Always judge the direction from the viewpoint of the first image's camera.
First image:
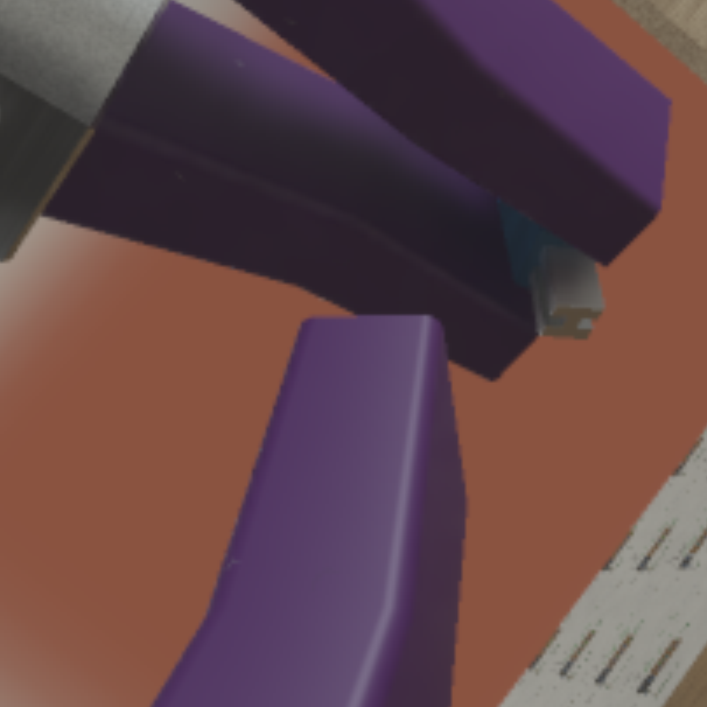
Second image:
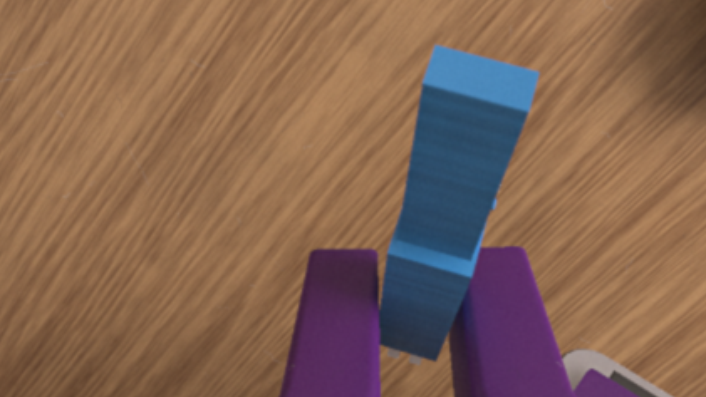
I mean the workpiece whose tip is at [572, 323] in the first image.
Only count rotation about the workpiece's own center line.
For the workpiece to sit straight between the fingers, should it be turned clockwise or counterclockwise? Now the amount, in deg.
Clockwise, 17.2°
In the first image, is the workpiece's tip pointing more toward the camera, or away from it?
Toward
